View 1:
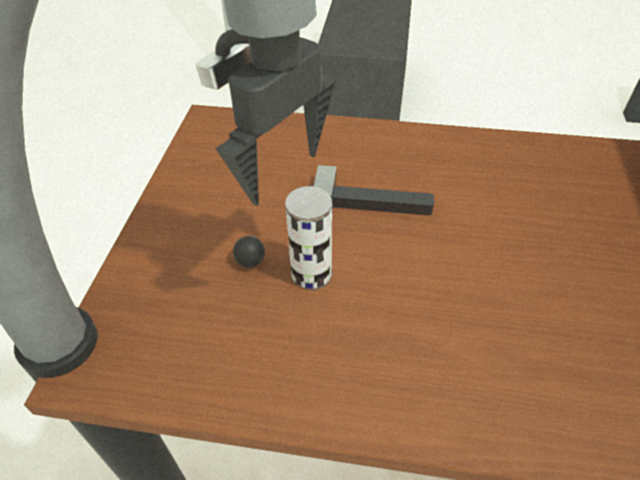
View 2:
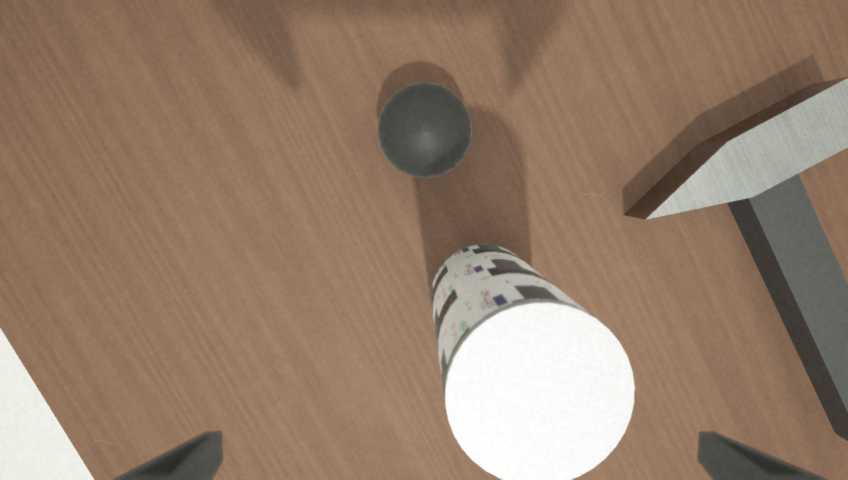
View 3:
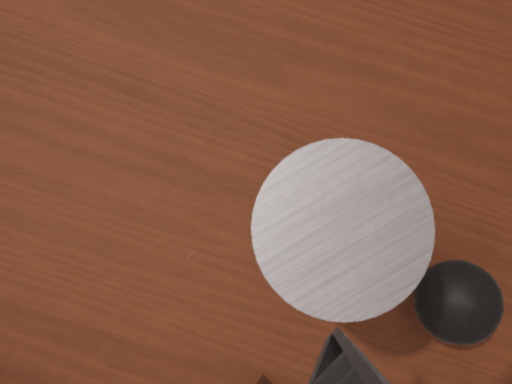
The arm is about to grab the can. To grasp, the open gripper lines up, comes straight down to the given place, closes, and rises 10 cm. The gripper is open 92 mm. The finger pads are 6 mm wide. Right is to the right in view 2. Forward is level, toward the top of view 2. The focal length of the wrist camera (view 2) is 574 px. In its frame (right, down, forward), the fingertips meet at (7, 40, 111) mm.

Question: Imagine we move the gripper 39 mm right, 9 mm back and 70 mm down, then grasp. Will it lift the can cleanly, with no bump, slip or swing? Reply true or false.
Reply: true

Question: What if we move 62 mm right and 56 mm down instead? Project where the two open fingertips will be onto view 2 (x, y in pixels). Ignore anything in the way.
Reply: (501, 352) and (813, 353)

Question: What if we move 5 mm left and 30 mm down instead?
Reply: (242, 387) and (617, 388)

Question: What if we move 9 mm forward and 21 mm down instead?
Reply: (249, 363) and (654, 364)

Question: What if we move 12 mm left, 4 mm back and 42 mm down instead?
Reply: (231, 385) and (576, 386)
